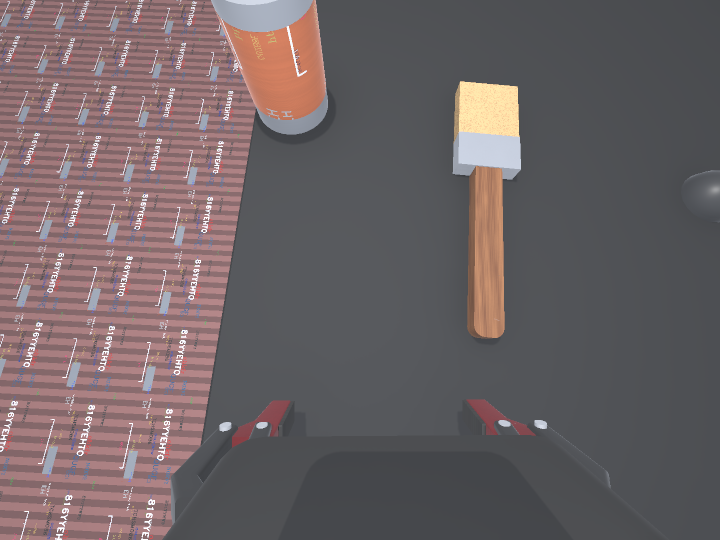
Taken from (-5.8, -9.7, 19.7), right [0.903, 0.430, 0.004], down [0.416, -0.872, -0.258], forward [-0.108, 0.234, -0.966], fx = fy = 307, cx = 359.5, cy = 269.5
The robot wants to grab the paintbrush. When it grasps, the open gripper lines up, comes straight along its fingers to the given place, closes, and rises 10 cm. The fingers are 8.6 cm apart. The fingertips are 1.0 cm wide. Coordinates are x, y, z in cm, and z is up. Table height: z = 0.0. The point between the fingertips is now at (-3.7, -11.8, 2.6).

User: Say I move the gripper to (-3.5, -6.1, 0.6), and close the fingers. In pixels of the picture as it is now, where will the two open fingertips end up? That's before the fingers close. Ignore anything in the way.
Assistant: (347, 315) and (485, 314)

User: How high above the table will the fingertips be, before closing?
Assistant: 0.6 cm

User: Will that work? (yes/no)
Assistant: no

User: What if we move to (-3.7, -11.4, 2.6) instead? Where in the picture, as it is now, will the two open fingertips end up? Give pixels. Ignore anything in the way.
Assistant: (298, 403) and (465, 402)
